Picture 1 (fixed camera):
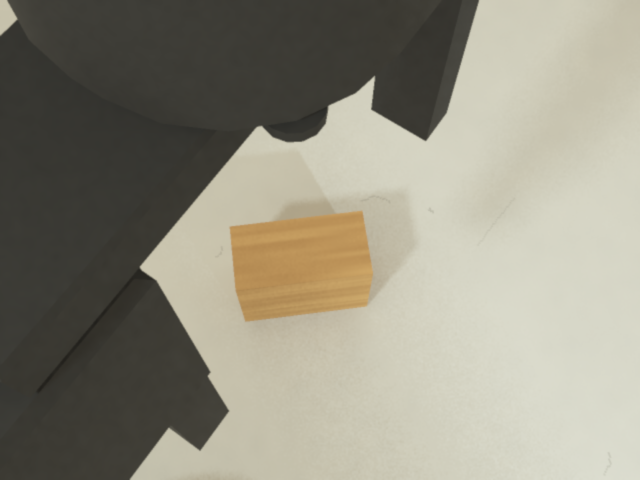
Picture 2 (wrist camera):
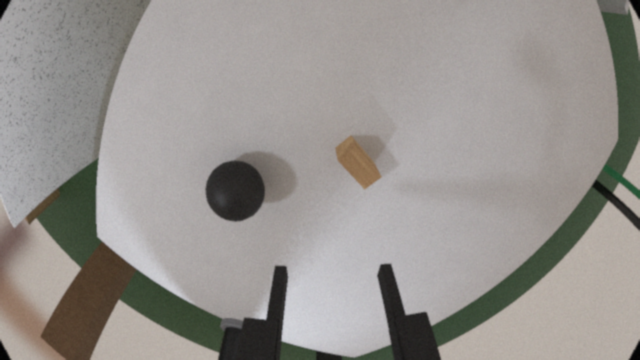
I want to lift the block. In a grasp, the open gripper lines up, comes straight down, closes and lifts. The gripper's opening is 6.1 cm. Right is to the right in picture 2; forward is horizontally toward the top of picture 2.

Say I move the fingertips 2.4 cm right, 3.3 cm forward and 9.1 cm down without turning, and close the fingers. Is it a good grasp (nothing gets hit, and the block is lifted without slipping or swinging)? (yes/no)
no

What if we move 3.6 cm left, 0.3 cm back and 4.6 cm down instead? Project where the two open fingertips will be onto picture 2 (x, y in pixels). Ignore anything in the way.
(252, 227) and (323, 228)

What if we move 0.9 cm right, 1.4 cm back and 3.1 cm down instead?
(304, 250) and (378, 248)

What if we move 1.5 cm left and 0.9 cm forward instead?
(264, 259) and (358, 260)

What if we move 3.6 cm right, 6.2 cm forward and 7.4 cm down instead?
(337, 141) and (409, 143)
